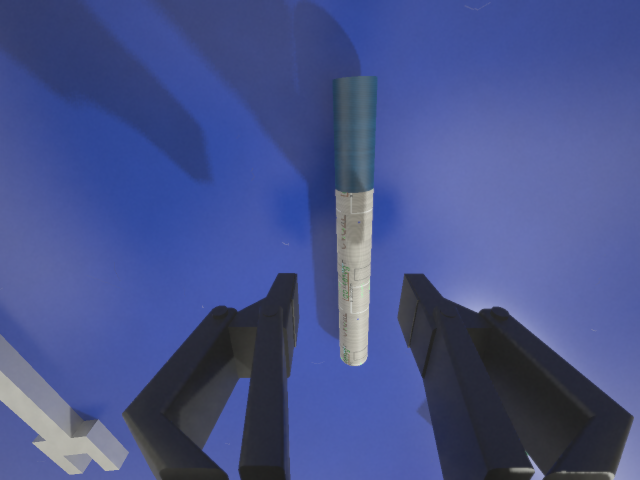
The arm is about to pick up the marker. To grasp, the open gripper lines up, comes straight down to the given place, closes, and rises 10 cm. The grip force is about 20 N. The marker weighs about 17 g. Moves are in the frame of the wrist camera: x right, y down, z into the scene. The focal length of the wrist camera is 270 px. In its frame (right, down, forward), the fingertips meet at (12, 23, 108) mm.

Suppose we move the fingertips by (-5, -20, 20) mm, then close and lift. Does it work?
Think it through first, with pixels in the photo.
Open fingertips: (290, 245) and (376, 245)
Their height above the table: 7 mm
Way in: clear.
The fingers overlap it by 10 mm from their tips.
Width at the pads: 15 mm
Once gripped, the pads press on it head-on.
Weight: about 17 g
Center of mass: (354, 248), 1 mm horizontally from the middle of where it's gripped
The pads can hold that.
Answer: Yes.

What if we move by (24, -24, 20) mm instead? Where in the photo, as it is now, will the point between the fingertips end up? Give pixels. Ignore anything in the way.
(395, 238)
